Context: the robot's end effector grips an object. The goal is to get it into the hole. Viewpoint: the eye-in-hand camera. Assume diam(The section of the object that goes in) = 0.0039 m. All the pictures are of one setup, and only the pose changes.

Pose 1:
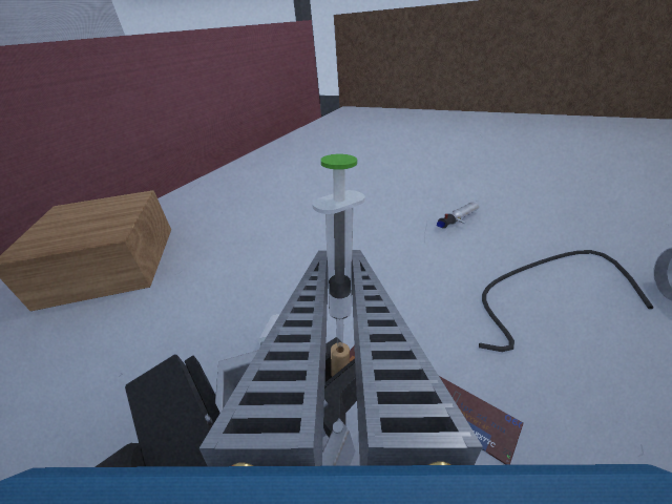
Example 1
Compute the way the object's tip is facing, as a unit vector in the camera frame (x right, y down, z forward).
[0.01, 0.84, 0.54]

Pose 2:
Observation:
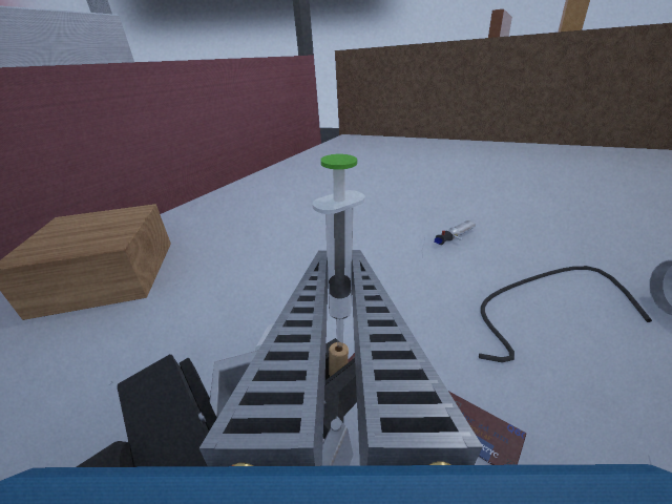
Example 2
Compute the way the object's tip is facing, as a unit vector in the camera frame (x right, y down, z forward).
[0.01, 0.84, 0.54]

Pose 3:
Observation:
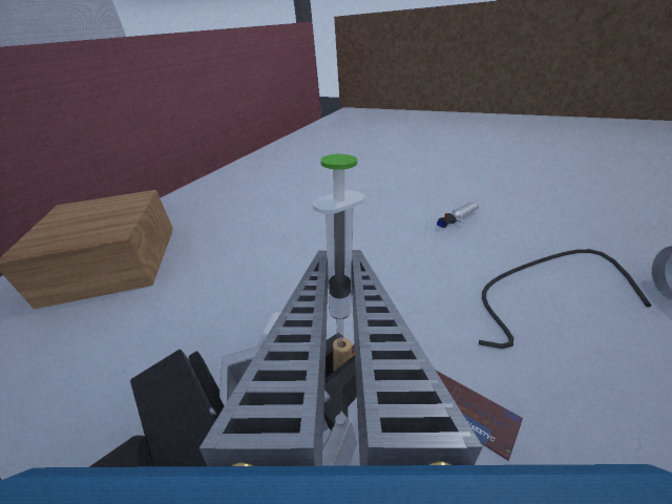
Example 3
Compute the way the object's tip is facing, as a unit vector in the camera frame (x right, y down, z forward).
[0.01, 0.84, 0.54]

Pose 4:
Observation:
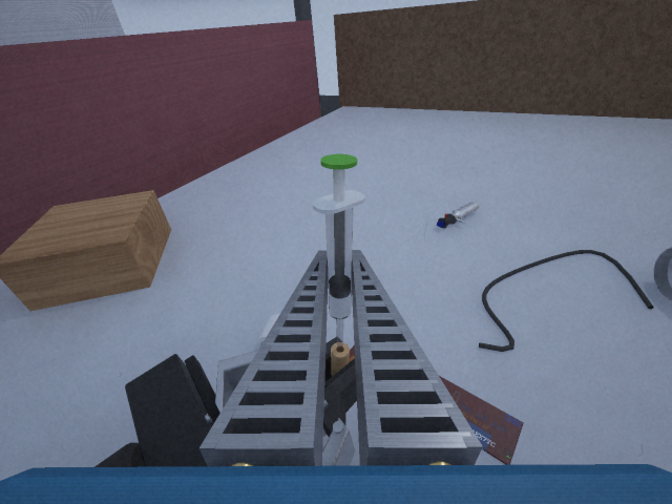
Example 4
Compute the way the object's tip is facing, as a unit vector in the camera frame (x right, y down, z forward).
[0.01, 0.84, 0.54]

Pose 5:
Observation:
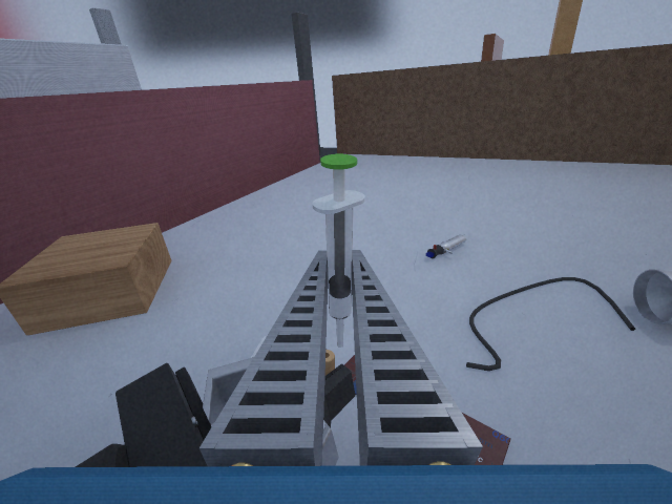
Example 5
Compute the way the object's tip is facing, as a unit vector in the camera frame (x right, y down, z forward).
[0.01, 0.84, 0.54]

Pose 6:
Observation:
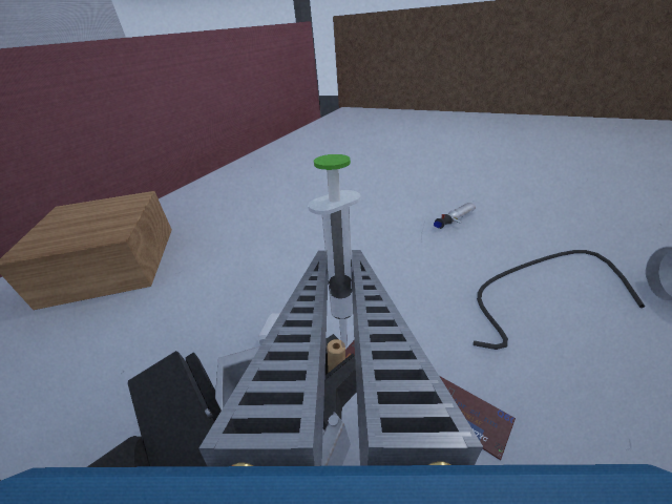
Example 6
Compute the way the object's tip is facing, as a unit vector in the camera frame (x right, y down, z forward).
[0.06, 0.84, 0.54]

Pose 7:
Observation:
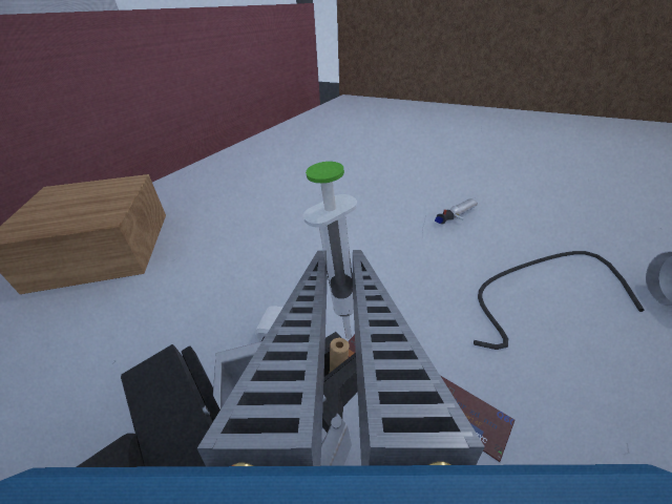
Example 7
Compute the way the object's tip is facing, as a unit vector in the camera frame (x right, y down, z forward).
[0.10, 0.76, 0.65]

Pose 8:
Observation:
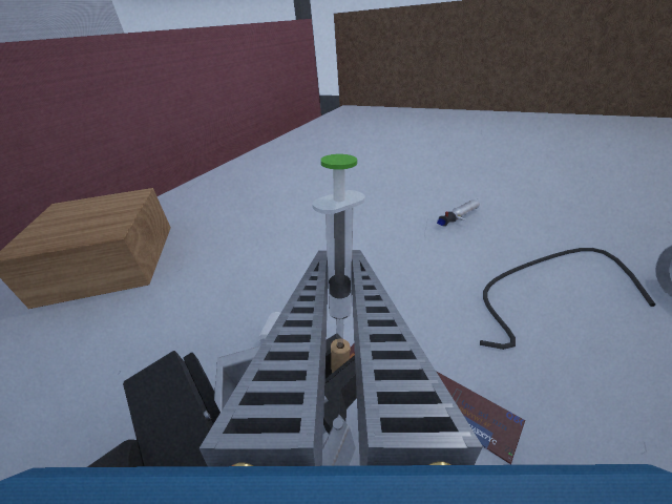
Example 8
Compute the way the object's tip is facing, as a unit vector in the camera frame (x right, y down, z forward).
[0.01, 0.84, 0.54]
